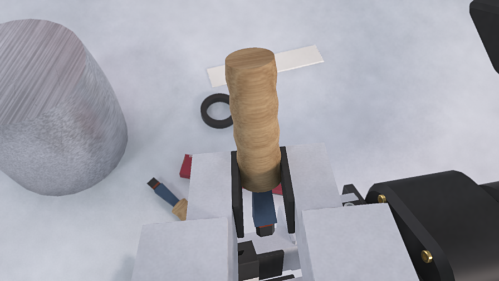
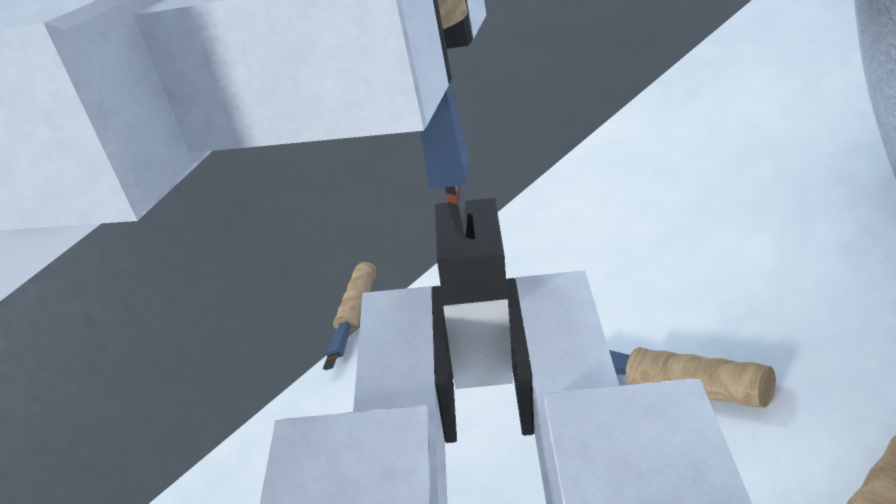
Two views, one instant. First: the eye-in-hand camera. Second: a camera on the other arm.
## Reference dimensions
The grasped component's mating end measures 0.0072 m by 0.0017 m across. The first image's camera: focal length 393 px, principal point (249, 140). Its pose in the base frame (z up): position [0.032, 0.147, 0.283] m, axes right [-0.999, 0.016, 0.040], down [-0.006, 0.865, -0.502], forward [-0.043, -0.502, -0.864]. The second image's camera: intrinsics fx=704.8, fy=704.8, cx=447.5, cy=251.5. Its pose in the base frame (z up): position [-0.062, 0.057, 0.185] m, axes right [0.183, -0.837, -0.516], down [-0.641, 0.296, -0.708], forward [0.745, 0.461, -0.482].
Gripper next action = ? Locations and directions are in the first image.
Swing the grasped component's tail end 5° right and 6° farther from the camera, pivoting on its tip. Turn it 5° counterclockwise, as seen from its tail end. Move the grasped component 11.9 mm left and 2.3 mm closer to the camera. Then guide it straight in.
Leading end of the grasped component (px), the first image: (266, 234)
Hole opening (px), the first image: (235, 254)
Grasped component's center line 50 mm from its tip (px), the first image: (256, 132)
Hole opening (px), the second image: (467, 226)
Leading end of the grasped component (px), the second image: (461, 227)
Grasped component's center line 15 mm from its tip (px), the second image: (442, 134)
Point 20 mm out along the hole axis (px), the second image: (456, 120)
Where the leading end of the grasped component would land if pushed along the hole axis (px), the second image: (466, 272)
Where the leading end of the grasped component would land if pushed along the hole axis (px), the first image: (265, 249)
